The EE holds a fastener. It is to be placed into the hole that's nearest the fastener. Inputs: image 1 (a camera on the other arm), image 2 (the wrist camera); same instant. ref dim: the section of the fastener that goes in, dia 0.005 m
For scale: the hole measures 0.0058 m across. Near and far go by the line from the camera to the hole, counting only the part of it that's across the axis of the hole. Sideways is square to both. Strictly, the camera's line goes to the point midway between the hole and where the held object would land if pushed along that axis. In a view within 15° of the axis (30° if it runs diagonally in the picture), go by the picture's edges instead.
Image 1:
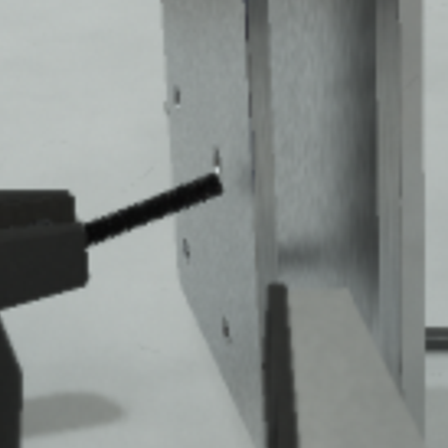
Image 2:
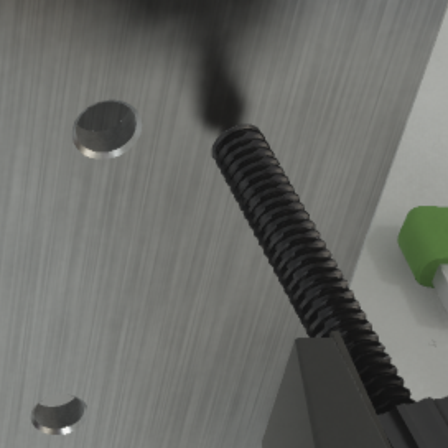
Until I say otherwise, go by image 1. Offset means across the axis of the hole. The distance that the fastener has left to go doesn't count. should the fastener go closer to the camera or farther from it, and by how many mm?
farther from the camera, 10.8 mm
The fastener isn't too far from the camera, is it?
No, it isn't.
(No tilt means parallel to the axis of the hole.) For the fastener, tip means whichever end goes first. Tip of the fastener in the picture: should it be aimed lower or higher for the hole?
lower
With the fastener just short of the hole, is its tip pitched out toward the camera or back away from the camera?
Back away from the camera
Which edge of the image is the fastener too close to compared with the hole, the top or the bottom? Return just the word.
bottom
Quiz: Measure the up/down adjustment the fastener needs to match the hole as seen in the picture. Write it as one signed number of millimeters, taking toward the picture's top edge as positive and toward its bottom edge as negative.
+4.4 mm
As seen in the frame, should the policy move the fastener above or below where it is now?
Above
